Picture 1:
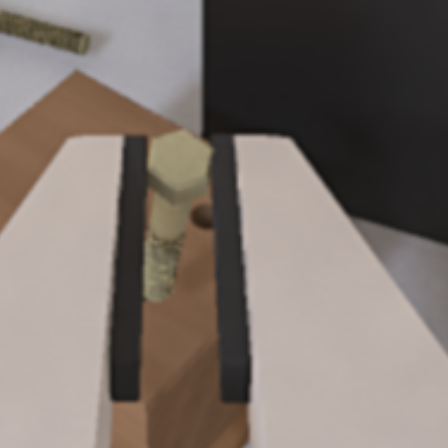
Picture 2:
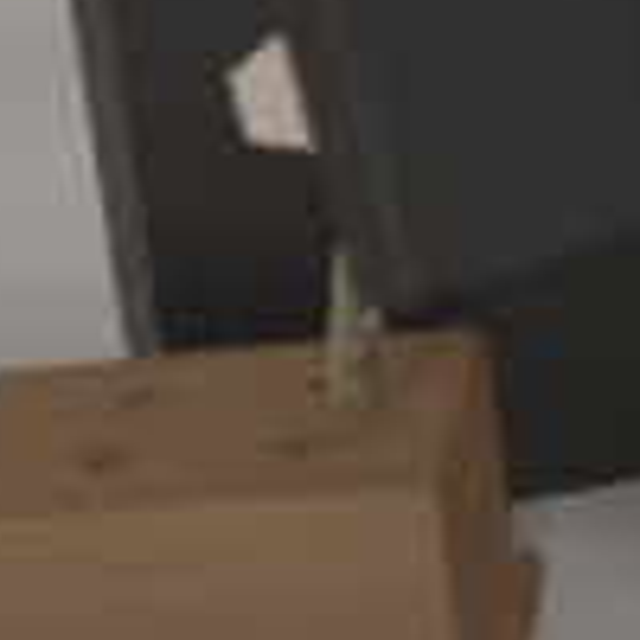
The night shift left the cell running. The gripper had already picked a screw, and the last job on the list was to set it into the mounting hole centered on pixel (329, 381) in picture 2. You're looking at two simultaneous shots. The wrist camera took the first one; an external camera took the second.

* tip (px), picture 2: (349, 387)
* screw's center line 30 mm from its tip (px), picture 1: (180, 159)
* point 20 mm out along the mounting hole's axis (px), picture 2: (296, 151)
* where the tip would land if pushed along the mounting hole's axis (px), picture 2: (358, 445)
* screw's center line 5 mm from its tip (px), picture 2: (354, 331)
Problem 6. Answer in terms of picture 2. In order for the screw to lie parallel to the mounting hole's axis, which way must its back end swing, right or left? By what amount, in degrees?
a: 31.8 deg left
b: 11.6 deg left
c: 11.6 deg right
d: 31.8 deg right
b
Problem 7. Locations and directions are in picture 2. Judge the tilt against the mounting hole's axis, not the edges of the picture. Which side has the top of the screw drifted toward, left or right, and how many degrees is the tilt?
Right, 11.6°
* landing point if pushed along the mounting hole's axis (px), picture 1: (156, 313)
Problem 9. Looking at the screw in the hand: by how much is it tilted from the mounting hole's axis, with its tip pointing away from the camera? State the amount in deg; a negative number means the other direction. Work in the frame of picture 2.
+10.3
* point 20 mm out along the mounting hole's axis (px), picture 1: (208, 101)
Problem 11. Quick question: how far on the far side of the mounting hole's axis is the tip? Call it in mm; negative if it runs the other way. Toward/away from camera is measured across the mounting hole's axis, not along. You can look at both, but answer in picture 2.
-16.3
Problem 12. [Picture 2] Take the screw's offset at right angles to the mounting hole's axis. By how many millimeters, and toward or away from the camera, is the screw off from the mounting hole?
16.3 mm toward the camera.
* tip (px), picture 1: (156, 286)
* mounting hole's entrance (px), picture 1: (207, 216)
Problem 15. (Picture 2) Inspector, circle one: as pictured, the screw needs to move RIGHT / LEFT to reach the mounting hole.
Left
